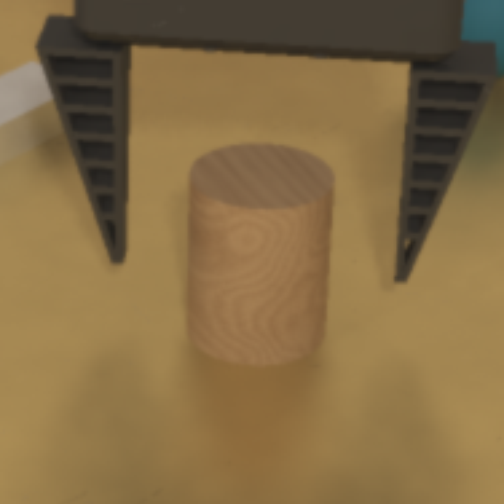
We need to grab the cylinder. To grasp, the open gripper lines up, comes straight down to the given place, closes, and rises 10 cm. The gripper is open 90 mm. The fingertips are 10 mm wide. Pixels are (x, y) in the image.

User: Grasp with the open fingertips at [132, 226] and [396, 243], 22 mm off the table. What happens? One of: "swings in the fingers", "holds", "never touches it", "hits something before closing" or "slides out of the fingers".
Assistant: slides out of the fingers
